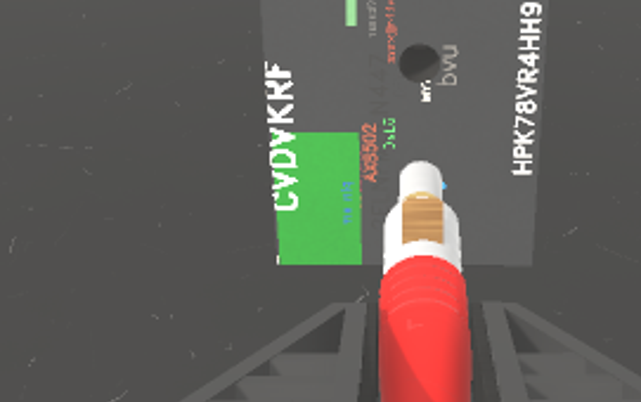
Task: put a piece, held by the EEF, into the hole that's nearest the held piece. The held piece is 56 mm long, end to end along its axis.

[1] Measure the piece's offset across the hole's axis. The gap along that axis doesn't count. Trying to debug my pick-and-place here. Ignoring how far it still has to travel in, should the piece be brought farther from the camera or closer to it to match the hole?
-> Closer
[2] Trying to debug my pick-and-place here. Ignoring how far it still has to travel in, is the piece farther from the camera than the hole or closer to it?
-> Farther
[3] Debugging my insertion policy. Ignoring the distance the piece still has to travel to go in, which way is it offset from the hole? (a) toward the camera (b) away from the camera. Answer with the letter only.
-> b
